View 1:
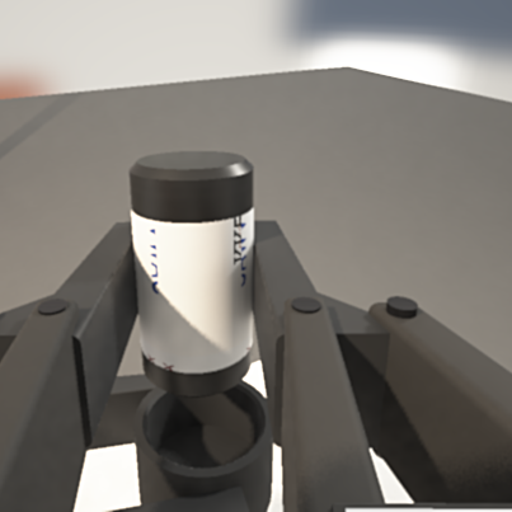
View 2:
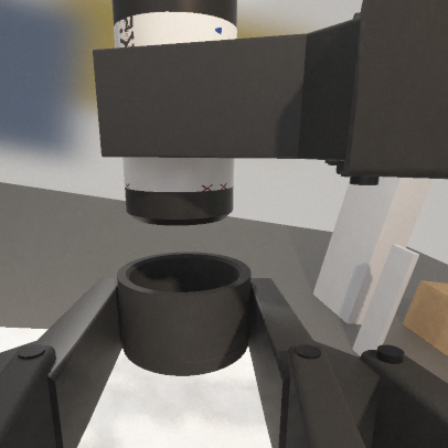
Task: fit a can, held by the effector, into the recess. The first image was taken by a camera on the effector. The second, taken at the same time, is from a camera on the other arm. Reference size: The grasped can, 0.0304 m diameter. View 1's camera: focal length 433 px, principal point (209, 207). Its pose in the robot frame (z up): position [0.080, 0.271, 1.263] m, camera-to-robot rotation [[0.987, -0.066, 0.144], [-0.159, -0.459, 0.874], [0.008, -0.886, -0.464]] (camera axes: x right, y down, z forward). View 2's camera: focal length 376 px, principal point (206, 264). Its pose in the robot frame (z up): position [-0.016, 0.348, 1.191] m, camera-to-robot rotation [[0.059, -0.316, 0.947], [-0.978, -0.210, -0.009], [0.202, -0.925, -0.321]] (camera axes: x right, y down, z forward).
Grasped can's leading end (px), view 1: (197, 364)
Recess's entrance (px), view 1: (204, 416)
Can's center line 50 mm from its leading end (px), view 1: (192, 192)
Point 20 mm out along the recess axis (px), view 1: (202, 356)
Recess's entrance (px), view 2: (184, 270)
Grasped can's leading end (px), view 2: (180, 216)
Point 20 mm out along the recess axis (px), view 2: (183, 205)
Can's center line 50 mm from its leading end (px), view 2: (175, 16)
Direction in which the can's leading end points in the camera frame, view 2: [0.00, 0.95, 0.31]
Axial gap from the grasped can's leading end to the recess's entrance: 17.0 mm
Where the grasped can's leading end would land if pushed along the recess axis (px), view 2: (181, 271)
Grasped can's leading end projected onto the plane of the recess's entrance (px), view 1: (199, 415)
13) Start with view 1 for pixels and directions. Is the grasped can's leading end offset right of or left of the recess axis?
Left
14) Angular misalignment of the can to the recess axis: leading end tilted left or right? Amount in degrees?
0 deg
